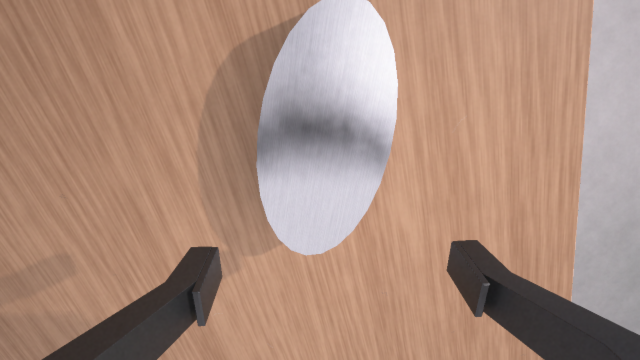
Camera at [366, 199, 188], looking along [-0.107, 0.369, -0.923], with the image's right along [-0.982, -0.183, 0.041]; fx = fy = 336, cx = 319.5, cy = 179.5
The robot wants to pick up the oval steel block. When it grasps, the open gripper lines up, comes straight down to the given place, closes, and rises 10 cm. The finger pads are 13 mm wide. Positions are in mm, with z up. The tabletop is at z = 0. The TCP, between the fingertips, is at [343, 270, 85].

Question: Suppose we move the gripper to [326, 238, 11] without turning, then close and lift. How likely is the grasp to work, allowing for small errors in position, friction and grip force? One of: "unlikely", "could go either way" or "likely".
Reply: unlikely

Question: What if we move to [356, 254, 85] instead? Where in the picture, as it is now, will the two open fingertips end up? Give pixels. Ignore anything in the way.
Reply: [183, 218] and [425, 213]

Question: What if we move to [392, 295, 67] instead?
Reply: [107, 269] and [305, 264]
